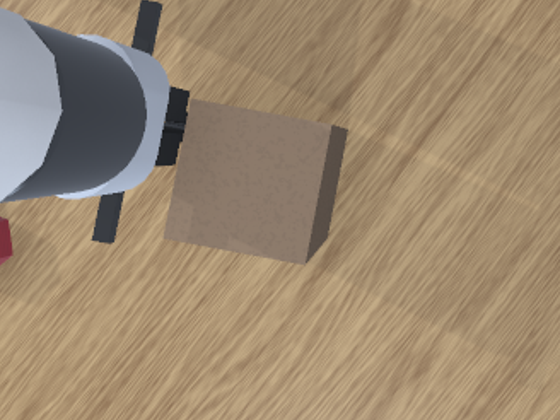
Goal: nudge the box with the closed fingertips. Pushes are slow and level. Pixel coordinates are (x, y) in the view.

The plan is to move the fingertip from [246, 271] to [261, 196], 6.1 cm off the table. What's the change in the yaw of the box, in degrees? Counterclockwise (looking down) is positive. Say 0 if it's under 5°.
0
